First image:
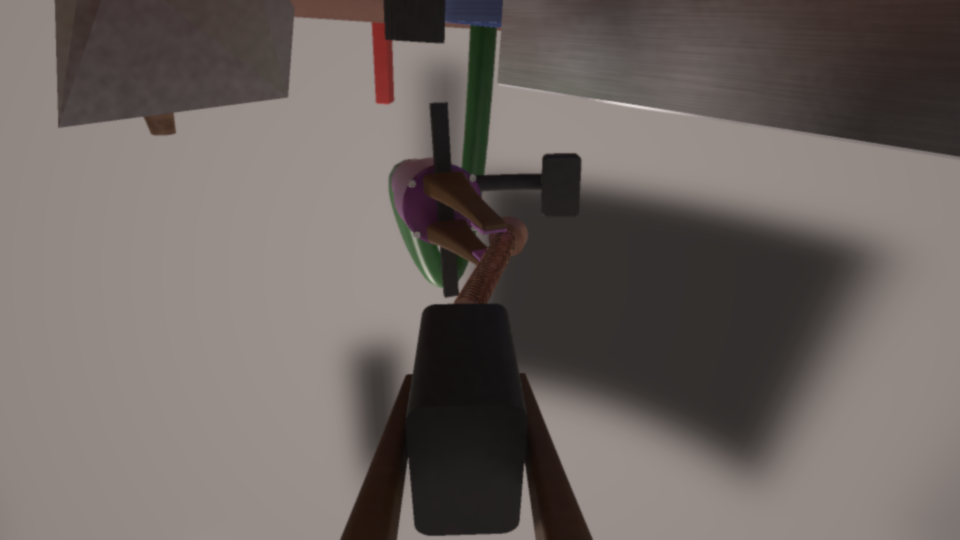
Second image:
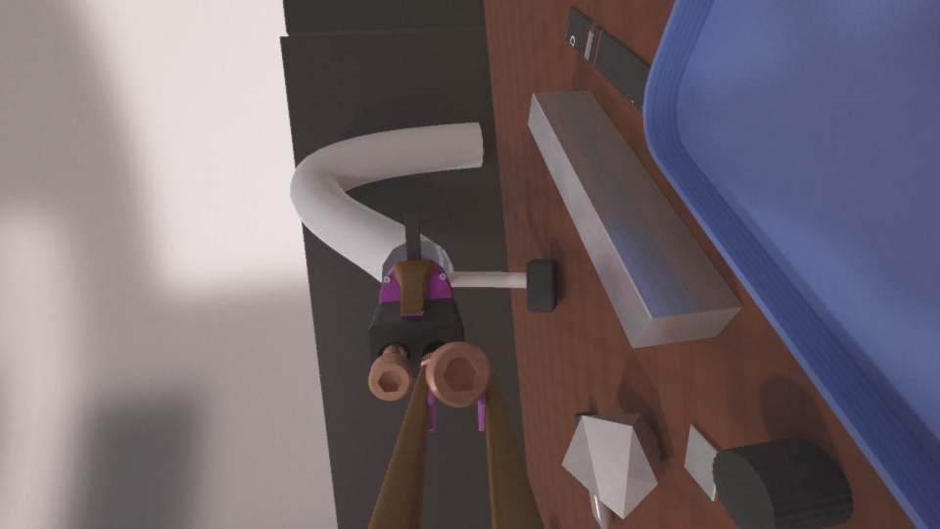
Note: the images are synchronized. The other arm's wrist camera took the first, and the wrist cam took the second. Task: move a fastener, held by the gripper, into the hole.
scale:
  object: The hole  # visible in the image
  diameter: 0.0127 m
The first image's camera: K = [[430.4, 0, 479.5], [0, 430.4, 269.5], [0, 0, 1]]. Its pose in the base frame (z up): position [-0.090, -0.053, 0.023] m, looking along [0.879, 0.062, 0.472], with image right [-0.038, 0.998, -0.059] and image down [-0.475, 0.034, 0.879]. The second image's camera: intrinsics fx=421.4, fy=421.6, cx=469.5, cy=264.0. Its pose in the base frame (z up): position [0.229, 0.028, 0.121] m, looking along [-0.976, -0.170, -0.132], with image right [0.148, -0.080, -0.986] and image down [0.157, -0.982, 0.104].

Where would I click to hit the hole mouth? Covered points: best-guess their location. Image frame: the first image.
(458,335)

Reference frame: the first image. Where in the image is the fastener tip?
(466,310)

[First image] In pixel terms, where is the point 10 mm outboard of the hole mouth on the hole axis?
(458,319)

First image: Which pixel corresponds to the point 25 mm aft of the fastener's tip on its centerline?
(485,276)

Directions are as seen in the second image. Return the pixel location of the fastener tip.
(433,365)

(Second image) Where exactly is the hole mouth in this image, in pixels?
(438,354)

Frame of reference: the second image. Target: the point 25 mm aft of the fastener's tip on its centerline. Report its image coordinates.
(440,367)

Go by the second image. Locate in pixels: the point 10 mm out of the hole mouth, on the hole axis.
(439,362)

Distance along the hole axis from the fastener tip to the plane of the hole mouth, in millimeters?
21 mm

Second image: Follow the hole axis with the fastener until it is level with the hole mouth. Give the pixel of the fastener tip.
(432,348)

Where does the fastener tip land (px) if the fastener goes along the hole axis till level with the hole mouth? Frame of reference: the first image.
(467,342)

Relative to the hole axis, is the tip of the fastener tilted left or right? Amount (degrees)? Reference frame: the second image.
7° left

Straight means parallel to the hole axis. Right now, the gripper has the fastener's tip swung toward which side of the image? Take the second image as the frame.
Left

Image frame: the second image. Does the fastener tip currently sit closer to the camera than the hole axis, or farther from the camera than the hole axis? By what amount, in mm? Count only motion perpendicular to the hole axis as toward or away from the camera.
3 mm closer

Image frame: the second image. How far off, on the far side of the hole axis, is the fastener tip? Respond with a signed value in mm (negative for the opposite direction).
-3

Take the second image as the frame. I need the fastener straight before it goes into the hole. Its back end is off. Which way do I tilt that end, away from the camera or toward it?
Away from the camera.

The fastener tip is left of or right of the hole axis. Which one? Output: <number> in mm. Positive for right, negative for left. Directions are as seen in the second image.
-3

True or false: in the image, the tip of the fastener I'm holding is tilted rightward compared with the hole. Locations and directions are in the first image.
False

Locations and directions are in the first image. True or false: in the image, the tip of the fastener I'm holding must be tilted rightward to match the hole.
True

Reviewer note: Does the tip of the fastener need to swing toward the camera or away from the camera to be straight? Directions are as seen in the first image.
The tip needs to swing 7° toward the camera.

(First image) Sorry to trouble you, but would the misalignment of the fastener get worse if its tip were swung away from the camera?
Yes
